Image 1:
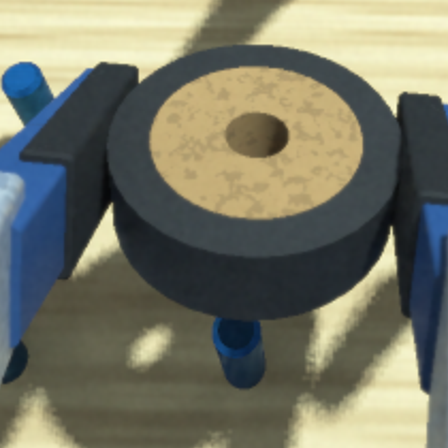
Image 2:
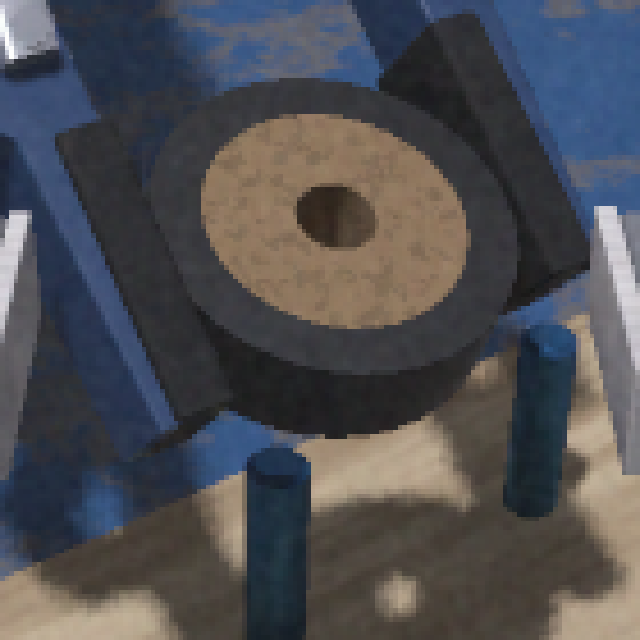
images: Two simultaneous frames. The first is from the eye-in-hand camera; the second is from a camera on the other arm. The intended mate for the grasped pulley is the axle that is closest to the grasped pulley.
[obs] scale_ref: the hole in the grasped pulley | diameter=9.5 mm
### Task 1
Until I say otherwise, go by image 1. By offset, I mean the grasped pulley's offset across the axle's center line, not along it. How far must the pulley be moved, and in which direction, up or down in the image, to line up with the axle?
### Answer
11.0 mm down
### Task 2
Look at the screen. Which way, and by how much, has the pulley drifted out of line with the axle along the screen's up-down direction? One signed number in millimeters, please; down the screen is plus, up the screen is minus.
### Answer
-11.0 mm
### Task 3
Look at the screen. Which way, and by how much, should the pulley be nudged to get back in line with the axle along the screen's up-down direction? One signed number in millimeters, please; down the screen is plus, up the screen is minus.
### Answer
+11.0 mm
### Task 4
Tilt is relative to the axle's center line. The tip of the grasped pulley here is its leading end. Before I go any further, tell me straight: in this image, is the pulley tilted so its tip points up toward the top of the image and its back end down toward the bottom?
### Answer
No
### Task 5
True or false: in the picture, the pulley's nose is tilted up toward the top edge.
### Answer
False
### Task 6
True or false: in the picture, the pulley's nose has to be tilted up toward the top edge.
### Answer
True
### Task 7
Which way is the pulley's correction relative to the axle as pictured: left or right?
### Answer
Left
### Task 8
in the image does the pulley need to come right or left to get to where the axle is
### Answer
left
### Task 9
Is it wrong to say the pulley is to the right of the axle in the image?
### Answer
No
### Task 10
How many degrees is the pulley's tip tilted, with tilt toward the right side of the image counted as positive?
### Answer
-3°
